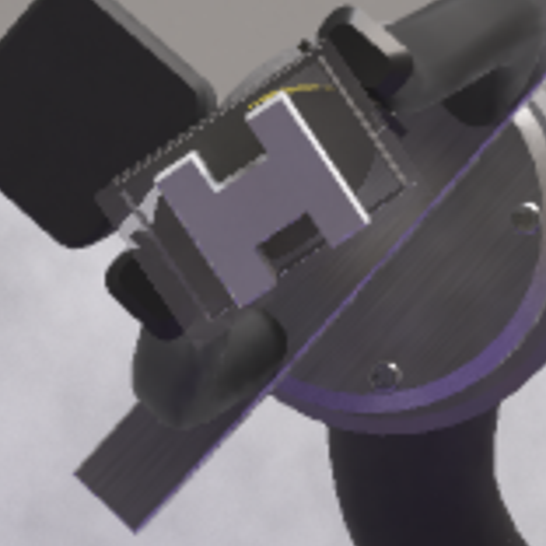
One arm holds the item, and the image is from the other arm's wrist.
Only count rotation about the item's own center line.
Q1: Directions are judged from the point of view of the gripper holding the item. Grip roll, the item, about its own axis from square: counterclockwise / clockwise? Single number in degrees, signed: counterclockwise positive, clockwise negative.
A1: +15
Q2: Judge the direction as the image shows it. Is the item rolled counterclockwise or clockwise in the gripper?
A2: Clockwise
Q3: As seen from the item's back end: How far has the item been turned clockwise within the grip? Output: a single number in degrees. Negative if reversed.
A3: -15
